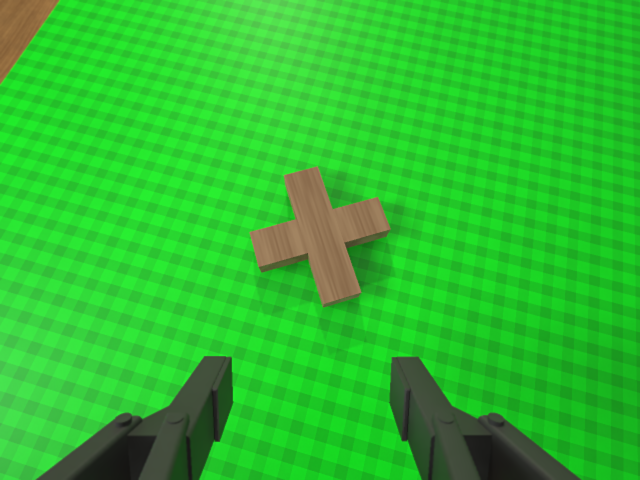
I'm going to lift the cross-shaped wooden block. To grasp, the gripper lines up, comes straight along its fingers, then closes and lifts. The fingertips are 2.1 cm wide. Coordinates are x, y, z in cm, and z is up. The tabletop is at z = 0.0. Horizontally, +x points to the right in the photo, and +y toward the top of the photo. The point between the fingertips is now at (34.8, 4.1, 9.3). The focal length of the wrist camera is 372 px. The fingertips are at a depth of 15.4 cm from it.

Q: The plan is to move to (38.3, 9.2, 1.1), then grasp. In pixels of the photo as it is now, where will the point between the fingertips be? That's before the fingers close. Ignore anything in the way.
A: (363, 296)

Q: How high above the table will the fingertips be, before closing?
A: 1.1 cm

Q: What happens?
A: It slips out of the fingers as they lift.

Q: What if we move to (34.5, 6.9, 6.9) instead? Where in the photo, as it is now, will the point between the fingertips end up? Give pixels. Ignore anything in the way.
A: (305, 319)

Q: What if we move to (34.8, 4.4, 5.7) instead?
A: (311, 371)

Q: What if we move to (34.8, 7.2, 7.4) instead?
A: (312, 310)

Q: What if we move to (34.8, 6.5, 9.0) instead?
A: (311, 322)

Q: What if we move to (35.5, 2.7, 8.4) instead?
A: (326, 414)

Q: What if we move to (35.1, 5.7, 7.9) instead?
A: (317, 341)

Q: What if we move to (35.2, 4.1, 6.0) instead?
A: (319, 377)

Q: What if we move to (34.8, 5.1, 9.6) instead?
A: (311, 353)
